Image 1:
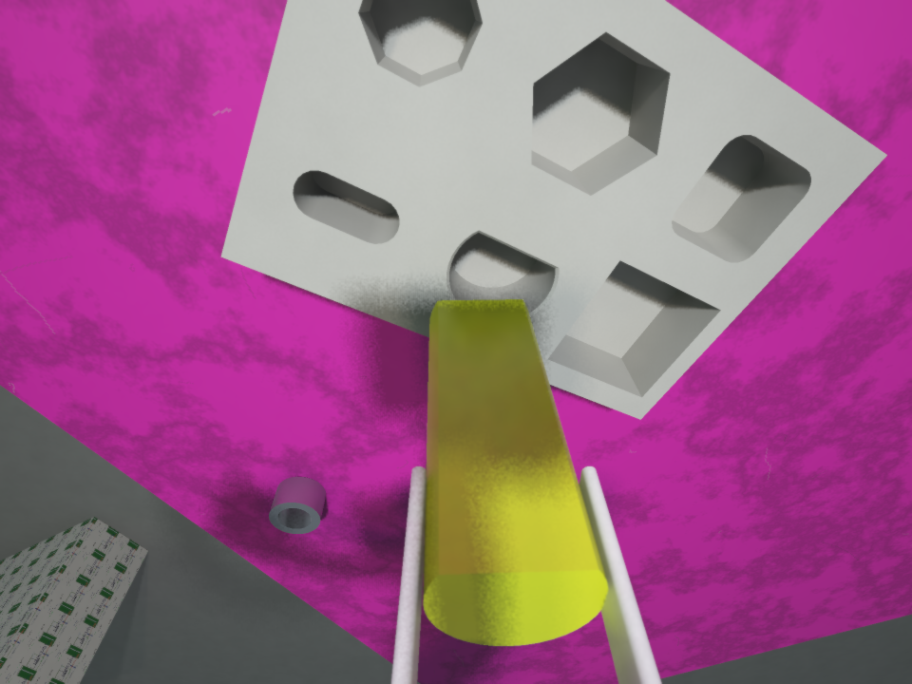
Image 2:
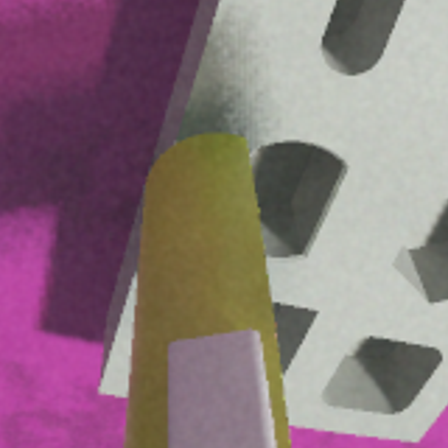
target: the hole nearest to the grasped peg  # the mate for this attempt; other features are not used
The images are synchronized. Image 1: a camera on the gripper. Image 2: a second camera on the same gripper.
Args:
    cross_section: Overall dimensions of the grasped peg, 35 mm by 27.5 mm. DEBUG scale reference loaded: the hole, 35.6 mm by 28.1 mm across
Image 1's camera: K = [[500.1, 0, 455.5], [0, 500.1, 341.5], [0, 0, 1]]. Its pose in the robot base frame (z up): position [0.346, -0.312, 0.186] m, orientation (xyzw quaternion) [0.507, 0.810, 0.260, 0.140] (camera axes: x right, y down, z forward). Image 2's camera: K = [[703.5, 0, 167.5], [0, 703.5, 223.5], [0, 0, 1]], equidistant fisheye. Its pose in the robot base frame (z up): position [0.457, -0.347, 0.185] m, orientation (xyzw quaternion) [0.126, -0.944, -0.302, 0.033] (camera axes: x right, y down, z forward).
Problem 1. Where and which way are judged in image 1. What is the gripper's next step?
Roll the grasped peg 26° clockwise, as seen from its rear end. Shift the grasped peg 10.7 mm right and 15.5 mm closer to the camera. Then push it straight in.
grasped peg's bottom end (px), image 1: (479, 324)
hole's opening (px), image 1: (502, 277)
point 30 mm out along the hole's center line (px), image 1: (514, 326)
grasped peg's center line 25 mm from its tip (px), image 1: (485, 368)
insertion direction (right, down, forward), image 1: [-0.04, -0.56, 0.83]
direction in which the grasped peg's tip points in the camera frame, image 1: [-0.03, -0.57, 0.82]
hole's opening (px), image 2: (286, 204)
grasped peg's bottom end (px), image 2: (215, 195)
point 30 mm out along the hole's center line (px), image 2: (303, 280)
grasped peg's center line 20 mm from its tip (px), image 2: (218, 243)
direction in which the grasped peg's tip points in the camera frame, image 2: [0.02, -0.57, 0.82]
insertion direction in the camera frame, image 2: [0.01, -0.58, 0.82]
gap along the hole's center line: 1.4 mm
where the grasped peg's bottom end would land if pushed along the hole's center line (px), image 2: (215, 191)
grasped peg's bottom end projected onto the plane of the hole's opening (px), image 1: (479, 322)
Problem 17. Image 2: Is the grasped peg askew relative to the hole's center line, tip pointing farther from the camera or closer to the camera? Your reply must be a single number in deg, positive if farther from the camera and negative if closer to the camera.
0
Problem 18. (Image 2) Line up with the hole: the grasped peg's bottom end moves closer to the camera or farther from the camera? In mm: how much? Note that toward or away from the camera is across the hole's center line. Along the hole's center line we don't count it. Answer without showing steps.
7.2 mm farther
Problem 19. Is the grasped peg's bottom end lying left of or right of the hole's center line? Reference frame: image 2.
left
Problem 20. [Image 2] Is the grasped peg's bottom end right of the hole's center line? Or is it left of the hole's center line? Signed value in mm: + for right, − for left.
-17.4
